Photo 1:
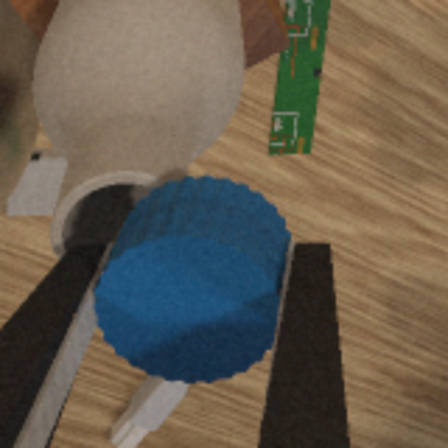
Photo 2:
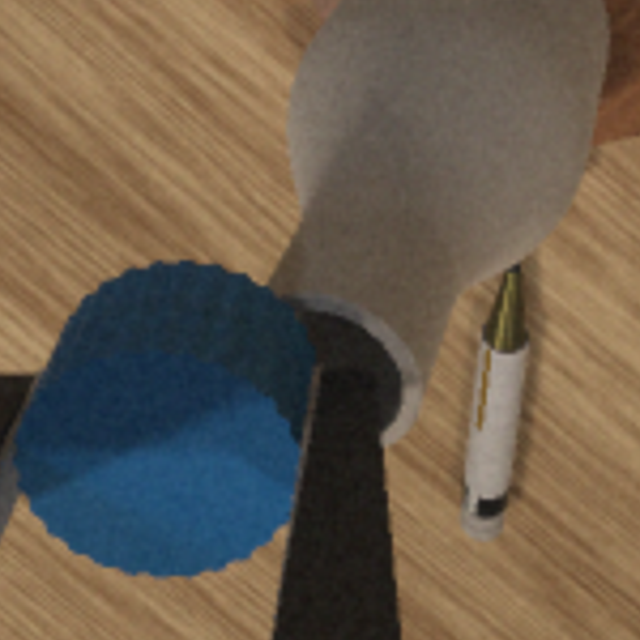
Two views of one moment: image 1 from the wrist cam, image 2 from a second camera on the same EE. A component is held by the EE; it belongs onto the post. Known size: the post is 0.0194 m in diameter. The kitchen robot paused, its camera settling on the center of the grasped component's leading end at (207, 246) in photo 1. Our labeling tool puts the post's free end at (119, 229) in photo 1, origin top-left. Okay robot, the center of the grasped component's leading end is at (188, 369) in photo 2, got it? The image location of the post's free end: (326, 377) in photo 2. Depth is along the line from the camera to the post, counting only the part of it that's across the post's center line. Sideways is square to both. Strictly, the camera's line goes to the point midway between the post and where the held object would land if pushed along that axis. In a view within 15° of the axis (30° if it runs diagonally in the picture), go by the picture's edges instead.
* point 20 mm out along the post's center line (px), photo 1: (101, 347)
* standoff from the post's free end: 4.2 mm
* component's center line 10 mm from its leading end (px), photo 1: (190, 304)
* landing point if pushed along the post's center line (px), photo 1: (207, 226)
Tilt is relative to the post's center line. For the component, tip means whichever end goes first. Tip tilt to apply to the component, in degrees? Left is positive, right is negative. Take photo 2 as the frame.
-12°
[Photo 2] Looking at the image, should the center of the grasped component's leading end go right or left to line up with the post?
right
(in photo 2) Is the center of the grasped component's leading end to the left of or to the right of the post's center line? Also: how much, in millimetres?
12.4 mm left
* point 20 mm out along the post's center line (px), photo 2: (243, 567)
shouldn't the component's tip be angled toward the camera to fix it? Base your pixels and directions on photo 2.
yes
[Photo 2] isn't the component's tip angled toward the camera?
no
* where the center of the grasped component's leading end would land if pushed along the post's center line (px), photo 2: (207, 337)
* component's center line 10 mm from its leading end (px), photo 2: (161, 457)
